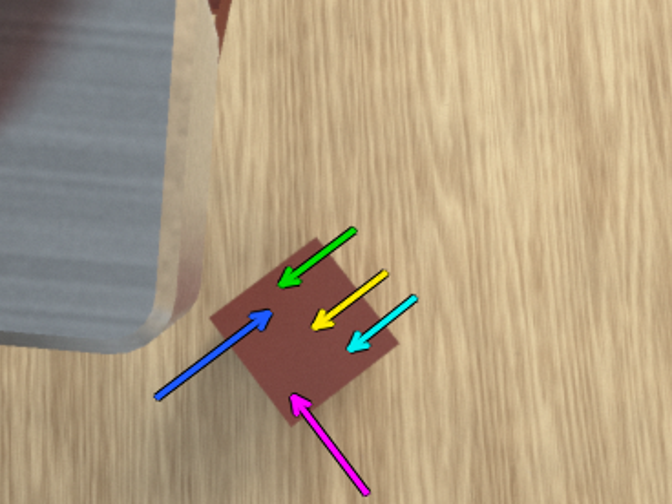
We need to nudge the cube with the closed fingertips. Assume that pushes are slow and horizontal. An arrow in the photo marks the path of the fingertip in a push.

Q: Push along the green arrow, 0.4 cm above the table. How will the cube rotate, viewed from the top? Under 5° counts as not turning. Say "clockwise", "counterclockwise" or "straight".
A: counterclockwise
